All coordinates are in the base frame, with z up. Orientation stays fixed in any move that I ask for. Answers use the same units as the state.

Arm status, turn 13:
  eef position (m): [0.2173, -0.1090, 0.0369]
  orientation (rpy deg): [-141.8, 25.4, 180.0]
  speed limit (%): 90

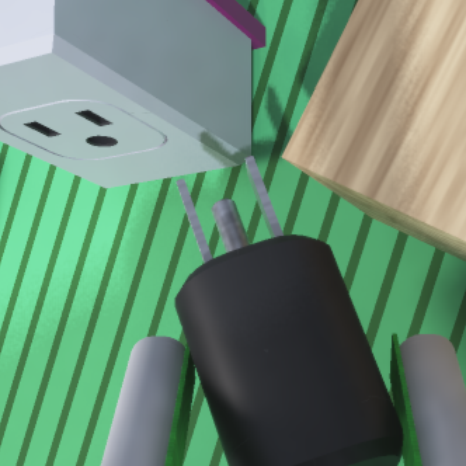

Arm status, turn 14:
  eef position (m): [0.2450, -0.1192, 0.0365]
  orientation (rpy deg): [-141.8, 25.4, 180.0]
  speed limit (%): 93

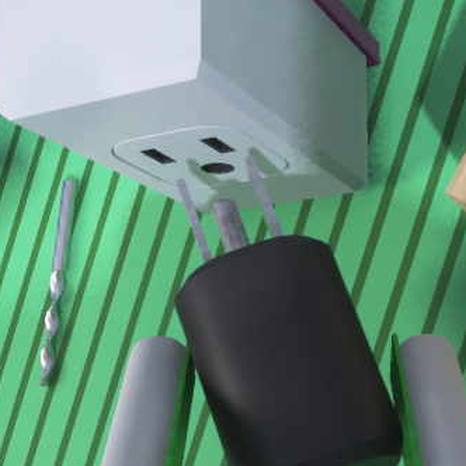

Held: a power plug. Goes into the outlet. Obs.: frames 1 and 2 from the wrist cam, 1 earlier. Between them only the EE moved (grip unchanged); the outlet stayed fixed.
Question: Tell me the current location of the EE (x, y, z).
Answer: [0.2450, -0.1192, 0.0365]
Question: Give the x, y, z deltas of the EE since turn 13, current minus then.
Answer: [0.0277, -0.0102, -0.0004]
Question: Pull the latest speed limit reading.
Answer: 93%
